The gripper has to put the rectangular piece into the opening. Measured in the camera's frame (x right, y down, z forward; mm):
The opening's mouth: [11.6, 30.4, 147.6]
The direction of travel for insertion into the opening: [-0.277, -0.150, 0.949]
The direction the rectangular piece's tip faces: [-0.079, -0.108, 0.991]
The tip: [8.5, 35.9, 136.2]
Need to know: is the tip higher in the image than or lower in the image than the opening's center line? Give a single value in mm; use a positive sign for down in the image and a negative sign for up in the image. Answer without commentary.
3.6
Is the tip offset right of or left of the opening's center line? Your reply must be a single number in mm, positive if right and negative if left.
-6.3
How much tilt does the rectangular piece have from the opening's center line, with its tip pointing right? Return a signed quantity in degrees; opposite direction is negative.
12
